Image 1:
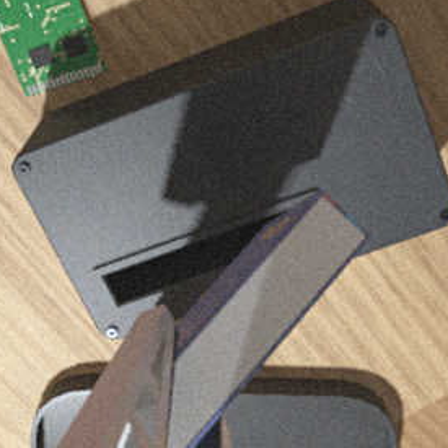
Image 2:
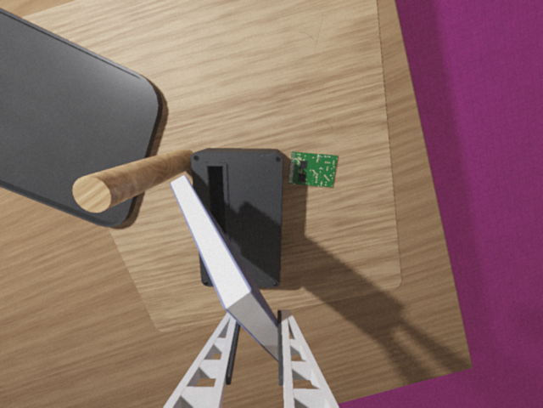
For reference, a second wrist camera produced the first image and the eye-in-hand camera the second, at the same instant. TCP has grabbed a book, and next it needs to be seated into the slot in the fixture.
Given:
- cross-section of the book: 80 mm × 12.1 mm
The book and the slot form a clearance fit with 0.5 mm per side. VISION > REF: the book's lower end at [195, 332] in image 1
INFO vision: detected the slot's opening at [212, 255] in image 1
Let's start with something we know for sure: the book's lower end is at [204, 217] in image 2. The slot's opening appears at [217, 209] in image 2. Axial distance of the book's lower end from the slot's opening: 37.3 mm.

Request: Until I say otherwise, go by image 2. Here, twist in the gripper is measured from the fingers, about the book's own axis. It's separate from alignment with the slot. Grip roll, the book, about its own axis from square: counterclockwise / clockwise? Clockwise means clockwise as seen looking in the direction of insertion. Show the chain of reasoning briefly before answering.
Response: Across its leading end, its midline runs from [198, 220] to [210, 213]
Square in the fingers, that would run from [197, 219] to [210, 215]
So it's rolled about 20° counterclockwise
Answer: counterclockwise
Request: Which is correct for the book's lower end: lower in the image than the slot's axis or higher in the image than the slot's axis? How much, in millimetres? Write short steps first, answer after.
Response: Leading end at [204, 217], slot at [217, 209]
Gap along the axis ≈ 37.3 mm
Pushed straight in, it lands at [215, 203]
Its miss has a component of 6.2 px toward the top of the picture
Scale that way ≈ 1.0 px/mm
Offset = 6.2 / 1.0 = 6.2 mm
Answer: higher, 6.2 mm
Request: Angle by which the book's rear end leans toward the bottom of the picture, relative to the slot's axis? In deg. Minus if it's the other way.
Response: +14
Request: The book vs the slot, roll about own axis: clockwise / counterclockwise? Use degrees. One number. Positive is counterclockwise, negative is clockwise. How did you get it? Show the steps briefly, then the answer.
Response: Across its leading end, its midline runs from [198, 220] to [210, 213]
Matched to the slot, that would run from [197, 218] to [210, 215]
So it's rolled about 24° counterclockwise
Answer: +24
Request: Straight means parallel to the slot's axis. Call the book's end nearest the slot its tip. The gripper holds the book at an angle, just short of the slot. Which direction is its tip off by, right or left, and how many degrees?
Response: Left, 30 degrees
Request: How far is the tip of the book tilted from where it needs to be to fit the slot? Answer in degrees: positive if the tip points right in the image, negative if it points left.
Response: -30°
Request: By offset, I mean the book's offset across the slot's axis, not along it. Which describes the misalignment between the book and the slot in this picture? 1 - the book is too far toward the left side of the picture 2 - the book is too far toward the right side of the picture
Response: 1
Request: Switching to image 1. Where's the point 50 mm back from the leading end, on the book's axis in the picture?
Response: [193, 351]
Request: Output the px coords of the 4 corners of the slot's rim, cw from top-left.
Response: [103, 276], [310, 202], [323, 232], [118, 305]
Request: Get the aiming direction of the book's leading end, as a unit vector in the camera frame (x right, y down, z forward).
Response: [-0.03, 0.28, 0.96]
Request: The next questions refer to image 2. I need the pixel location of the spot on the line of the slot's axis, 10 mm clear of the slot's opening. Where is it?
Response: [215, 212]
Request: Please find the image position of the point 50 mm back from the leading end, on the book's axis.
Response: [226, 257]
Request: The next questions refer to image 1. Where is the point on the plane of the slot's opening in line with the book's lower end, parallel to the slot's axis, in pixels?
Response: [198, 265]
